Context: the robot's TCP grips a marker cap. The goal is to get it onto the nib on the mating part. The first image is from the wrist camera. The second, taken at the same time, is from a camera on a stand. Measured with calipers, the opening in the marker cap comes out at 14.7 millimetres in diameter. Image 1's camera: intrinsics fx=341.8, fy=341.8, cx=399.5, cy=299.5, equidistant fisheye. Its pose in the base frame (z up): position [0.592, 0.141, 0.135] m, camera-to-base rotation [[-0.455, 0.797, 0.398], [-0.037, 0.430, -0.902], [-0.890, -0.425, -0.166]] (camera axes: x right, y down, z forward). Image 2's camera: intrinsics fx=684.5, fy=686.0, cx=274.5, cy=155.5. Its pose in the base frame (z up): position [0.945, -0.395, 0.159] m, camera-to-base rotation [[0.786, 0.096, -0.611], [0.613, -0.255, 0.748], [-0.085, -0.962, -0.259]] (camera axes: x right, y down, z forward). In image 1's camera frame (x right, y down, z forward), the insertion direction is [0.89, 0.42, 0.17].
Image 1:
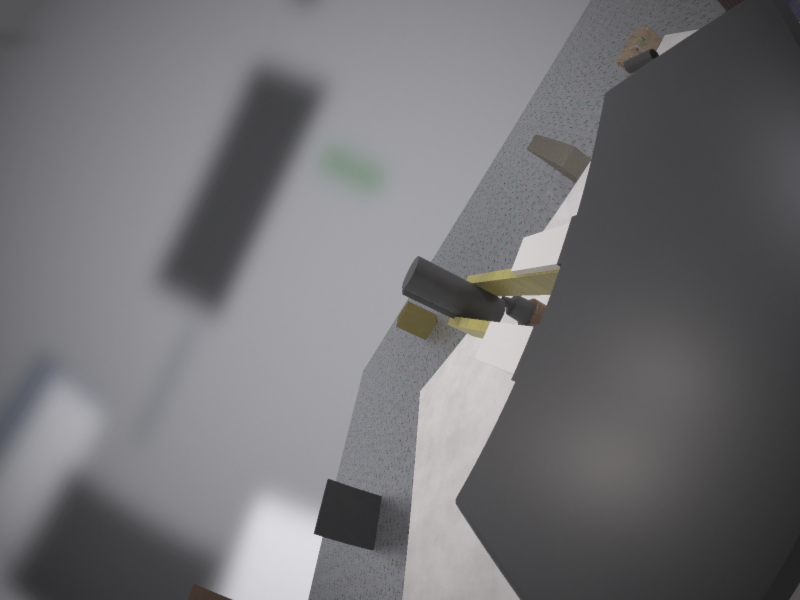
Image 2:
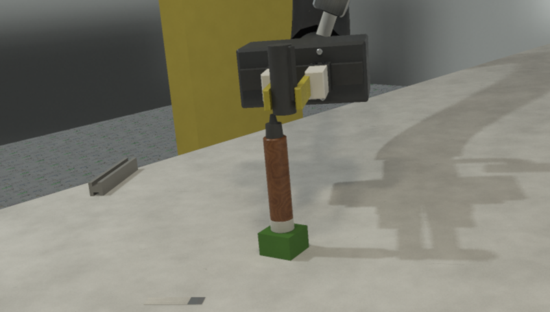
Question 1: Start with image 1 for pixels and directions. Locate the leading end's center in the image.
[495, 314]
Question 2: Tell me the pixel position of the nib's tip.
[502, 299]
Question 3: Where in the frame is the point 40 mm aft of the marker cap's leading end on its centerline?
[427, 280]
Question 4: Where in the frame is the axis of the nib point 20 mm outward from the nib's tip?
[470, 282]
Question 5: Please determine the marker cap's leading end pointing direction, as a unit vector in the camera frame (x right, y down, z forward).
[0.89, 0.42, 0.17]
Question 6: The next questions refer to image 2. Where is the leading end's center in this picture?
[284, 113]
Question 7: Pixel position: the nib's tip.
[272, 114]
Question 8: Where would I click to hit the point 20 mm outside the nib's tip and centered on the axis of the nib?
[270, 86]
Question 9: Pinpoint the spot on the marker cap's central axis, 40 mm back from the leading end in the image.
[280, 58]
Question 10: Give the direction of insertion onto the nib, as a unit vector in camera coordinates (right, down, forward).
[0.08, 0.96, 0.26]
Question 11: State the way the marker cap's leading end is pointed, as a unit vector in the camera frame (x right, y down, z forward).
[0.08, 0.96, 0.26]
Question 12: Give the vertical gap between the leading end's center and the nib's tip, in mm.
0 mm
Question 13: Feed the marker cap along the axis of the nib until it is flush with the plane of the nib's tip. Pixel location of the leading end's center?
[284, 113]
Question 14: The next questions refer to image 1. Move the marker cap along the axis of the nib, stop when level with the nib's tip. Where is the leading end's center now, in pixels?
[496, 315]
